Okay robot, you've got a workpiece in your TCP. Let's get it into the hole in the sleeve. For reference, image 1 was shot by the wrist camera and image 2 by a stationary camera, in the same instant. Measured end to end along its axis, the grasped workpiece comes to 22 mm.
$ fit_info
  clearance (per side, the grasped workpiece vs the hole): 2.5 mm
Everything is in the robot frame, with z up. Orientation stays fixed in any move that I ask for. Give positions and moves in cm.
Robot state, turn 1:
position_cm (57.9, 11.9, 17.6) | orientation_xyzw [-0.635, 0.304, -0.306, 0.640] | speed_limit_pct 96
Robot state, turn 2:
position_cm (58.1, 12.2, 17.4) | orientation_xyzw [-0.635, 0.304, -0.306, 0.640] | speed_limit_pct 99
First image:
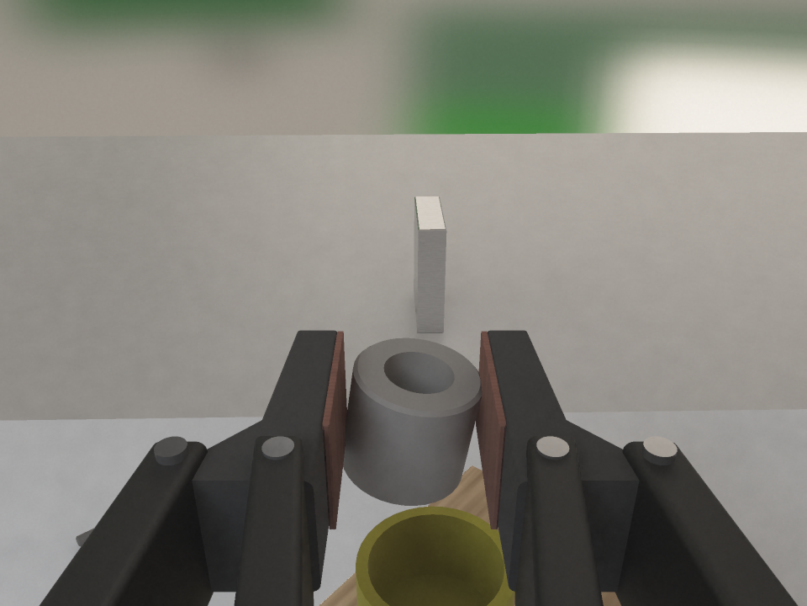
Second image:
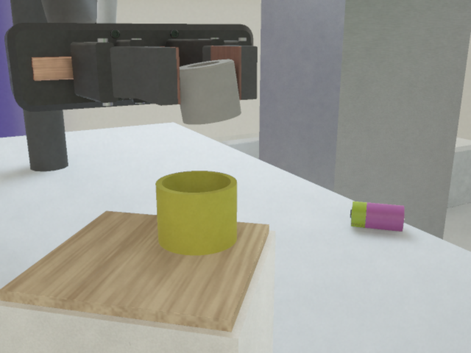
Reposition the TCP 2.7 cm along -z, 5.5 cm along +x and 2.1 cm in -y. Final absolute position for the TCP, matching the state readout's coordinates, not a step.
(63.6, 10.1, 14.7)
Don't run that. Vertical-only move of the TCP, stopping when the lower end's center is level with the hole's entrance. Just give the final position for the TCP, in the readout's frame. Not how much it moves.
(58.1, 12.2, 14.6)
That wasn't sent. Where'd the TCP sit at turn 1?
(57.9, 11.9, 17.6)
